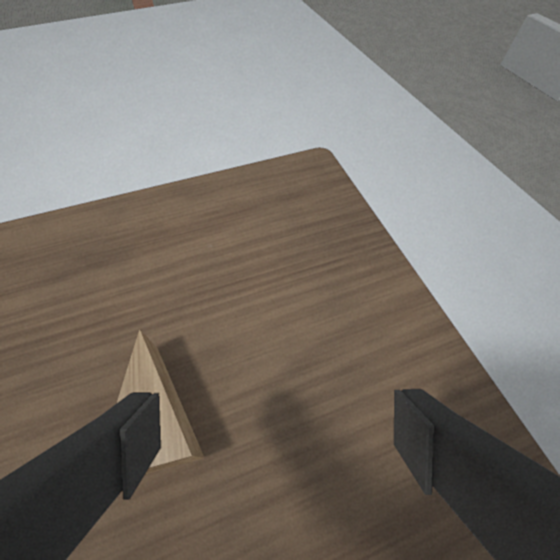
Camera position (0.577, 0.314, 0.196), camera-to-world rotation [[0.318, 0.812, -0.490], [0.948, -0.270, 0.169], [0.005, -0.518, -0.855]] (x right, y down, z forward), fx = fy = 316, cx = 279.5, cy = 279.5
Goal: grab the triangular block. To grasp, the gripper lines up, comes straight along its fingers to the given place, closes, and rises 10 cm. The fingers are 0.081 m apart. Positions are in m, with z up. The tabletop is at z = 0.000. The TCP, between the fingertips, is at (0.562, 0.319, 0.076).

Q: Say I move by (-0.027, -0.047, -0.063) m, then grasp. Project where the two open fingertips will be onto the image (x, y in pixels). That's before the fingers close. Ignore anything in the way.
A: (103, 415) and (254, 413)

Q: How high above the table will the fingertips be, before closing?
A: 0.013 m

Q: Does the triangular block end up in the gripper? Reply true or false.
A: true

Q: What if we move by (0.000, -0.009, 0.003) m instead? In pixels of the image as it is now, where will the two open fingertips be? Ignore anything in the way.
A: (131, 427) and (373, 424)

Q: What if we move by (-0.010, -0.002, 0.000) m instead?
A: (152, 393) and (375, 391)

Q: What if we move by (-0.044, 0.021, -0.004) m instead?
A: (199, 301) and (384, 299)

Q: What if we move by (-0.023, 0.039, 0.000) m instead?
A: (250, 327) and (449, 325)

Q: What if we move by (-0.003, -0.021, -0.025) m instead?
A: (126, 438) and (324, 435)

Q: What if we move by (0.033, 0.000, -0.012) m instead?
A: (186, 527) and (430, 523)
